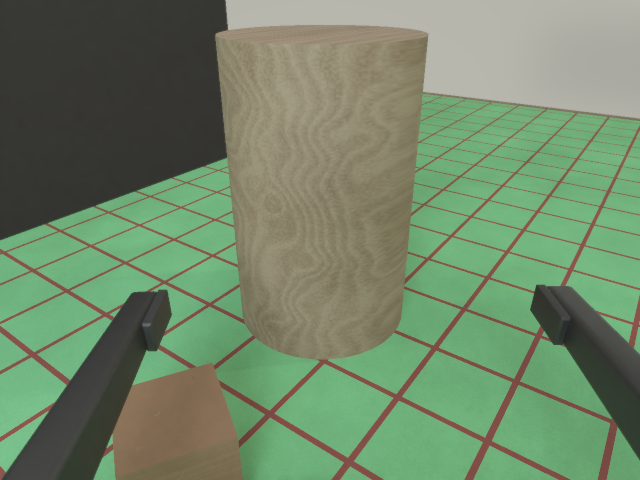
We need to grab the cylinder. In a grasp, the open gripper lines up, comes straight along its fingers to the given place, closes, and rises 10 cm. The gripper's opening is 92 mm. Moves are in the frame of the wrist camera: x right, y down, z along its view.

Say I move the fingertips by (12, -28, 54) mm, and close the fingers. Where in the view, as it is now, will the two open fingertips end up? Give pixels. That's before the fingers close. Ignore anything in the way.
(249, 205) and (500, 202)

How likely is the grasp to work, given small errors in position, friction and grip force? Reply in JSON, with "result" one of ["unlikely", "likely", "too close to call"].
{"result": "unlikely"}
